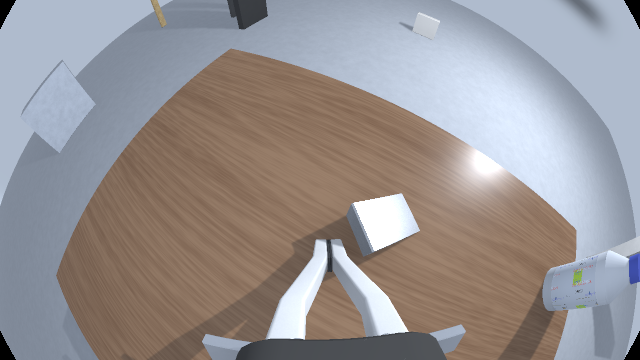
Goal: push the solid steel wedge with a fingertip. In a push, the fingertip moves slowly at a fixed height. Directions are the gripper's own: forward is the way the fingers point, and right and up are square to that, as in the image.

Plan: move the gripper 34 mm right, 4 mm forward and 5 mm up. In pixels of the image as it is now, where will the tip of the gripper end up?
(367, 238)

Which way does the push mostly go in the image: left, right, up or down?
right

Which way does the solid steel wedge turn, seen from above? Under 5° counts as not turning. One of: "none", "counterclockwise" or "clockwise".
counterclockwise
